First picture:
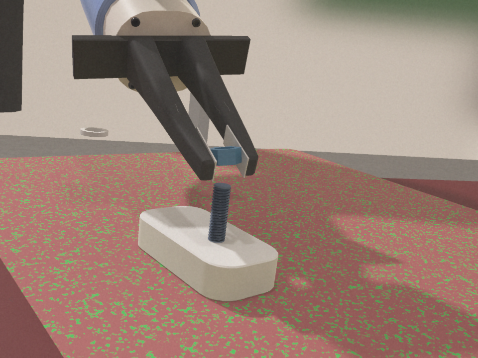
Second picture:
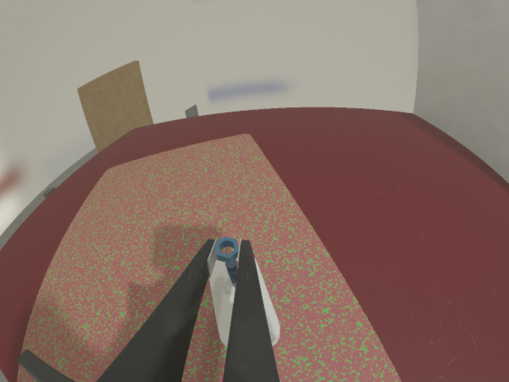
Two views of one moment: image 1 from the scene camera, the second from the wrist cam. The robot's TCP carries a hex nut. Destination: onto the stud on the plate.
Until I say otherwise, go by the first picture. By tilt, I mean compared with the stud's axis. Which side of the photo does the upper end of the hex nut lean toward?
The left.

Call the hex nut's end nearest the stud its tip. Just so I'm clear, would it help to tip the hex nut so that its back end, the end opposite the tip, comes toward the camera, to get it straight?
Yes

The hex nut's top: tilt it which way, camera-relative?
Toward the camera.

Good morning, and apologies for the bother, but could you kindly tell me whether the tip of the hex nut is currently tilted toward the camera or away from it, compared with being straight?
Toward
